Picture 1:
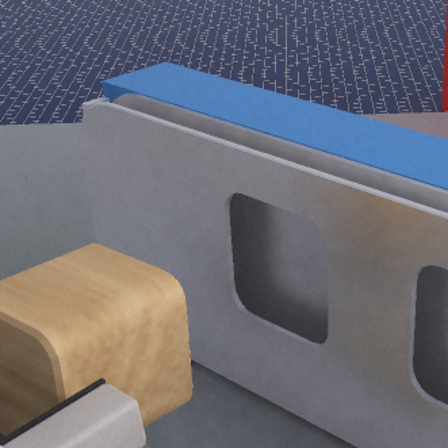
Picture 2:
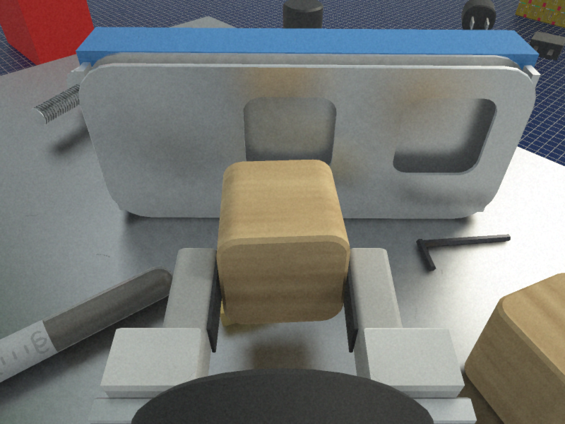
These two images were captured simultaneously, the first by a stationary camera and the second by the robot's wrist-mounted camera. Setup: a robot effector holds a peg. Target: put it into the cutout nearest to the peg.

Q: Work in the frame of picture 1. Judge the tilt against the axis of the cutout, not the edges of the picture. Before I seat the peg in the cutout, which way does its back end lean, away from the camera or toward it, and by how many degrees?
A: Toward the camera, by 4 degrees.
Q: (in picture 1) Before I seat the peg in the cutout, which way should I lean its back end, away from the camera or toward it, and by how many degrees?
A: Away from the camera, by 4 degrees.
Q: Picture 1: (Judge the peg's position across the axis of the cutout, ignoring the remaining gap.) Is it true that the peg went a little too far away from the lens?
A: Yes
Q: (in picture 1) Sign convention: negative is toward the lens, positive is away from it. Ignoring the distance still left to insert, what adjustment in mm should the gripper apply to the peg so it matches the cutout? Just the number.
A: -3.0
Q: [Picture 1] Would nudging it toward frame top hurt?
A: Yes
